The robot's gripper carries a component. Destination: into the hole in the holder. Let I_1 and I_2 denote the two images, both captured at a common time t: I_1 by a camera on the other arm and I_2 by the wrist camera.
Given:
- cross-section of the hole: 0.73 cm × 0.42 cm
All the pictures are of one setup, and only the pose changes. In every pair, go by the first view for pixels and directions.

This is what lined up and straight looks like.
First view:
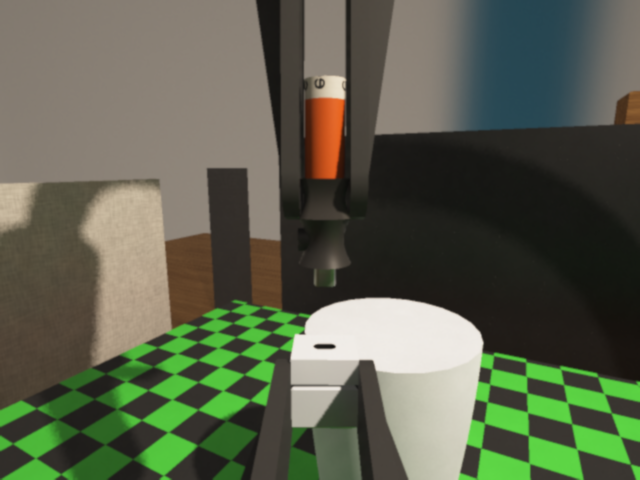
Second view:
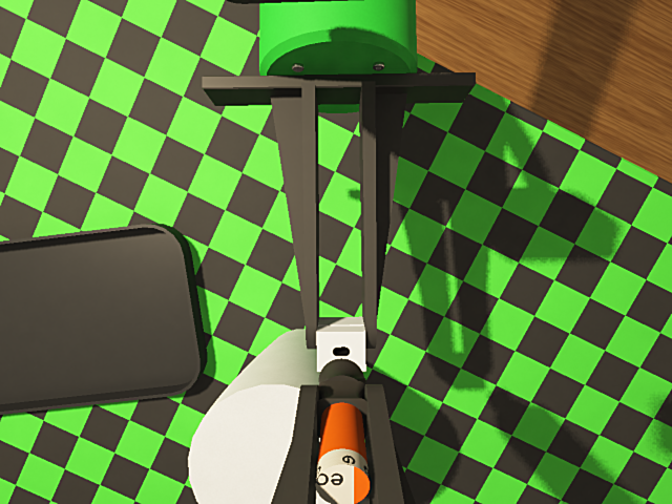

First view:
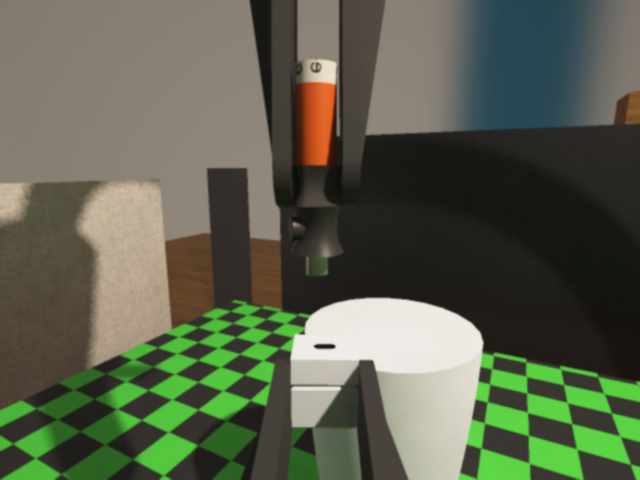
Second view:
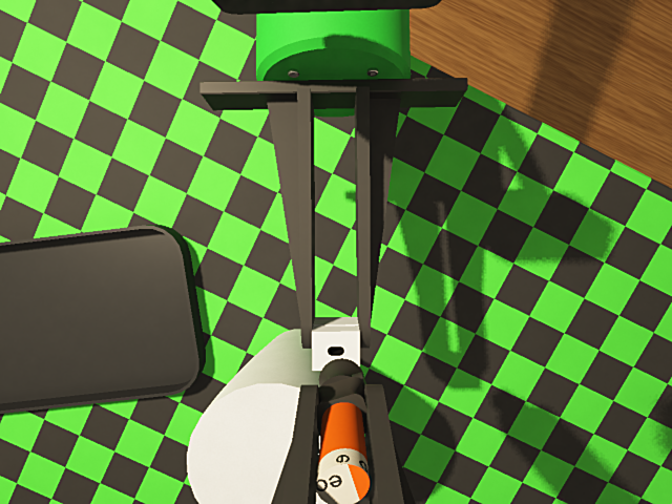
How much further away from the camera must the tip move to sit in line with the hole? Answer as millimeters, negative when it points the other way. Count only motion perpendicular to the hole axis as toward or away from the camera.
1.1
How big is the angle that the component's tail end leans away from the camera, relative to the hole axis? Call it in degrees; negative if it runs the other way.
0
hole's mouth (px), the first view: (324, 346)
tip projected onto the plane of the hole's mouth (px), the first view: (317, 348)

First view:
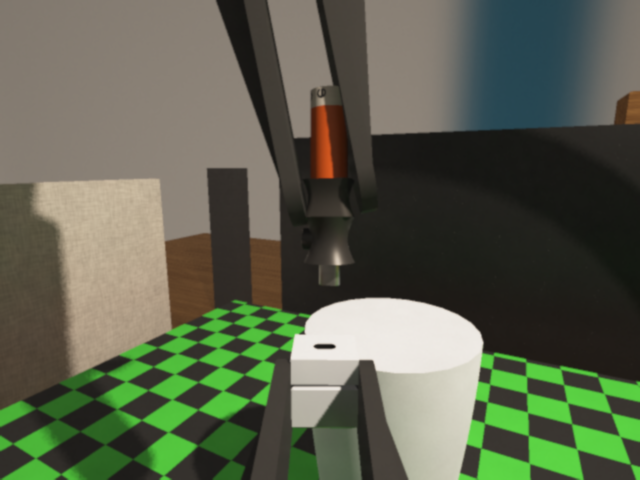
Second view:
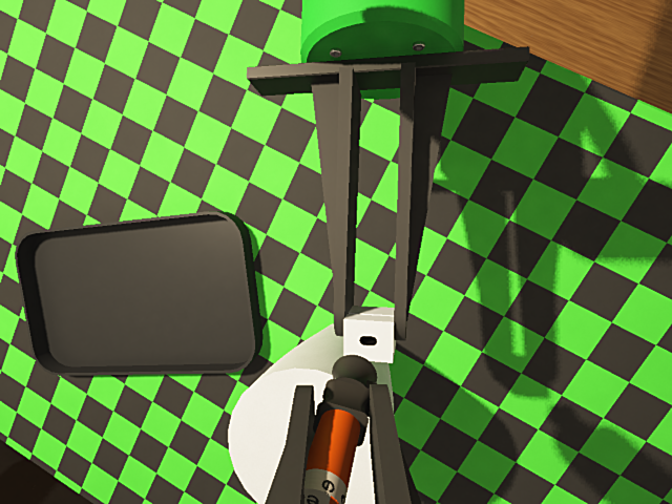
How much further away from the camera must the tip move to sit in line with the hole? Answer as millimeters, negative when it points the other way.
-1.8
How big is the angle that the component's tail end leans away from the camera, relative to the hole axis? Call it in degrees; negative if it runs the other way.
8
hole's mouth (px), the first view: (324, 346)
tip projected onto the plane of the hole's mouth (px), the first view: (329, 343)

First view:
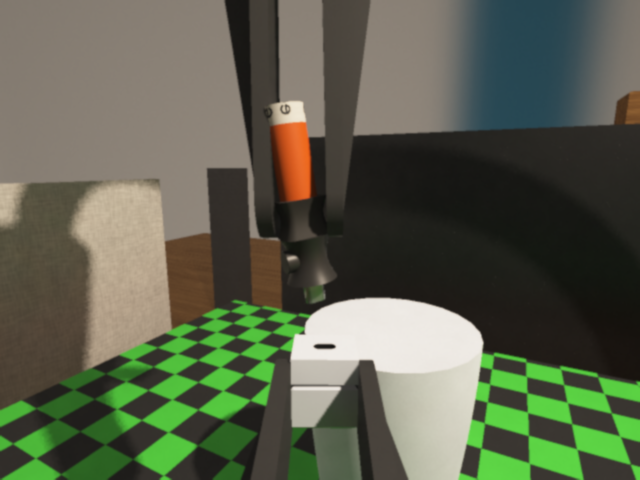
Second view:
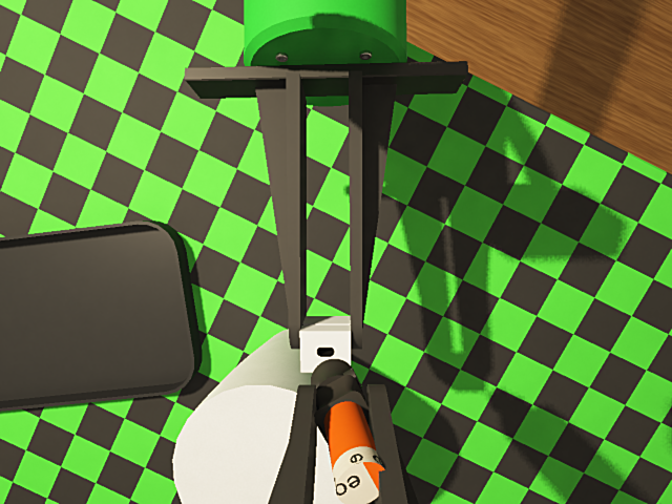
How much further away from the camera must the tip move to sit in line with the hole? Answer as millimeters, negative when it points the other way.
-2.1
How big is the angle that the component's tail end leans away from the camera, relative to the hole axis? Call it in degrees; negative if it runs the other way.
0
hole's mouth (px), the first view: (324, 346)
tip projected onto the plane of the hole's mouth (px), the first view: (315, 343)
